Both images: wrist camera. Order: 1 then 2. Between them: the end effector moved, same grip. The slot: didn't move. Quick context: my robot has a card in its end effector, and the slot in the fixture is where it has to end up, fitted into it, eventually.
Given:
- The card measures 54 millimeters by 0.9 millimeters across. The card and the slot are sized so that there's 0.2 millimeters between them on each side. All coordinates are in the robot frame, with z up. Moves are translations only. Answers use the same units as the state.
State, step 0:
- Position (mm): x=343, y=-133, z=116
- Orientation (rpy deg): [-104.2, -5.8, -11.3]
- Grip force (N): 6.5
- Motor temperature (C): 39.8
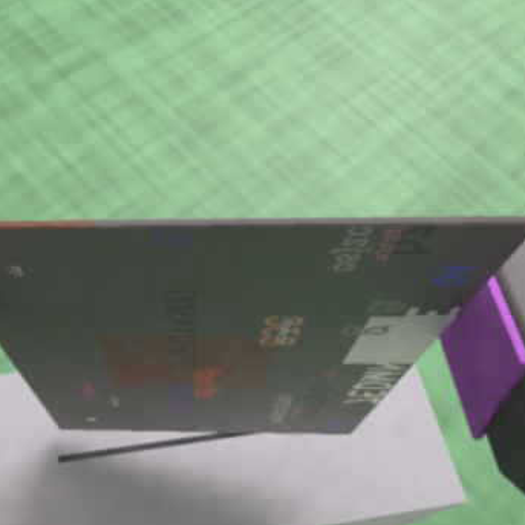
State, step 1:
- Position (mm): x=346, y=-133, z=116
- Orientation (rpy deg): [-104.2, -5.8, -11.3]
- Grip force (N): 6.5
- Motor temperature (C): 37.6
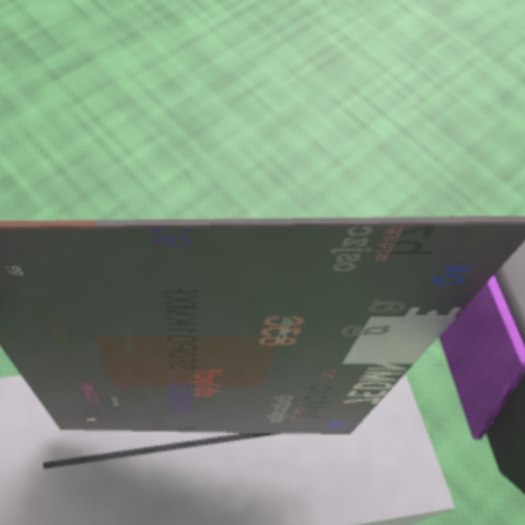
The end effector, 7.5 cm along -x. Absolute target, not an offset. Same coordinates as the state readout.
x=271, y=-133, z=116
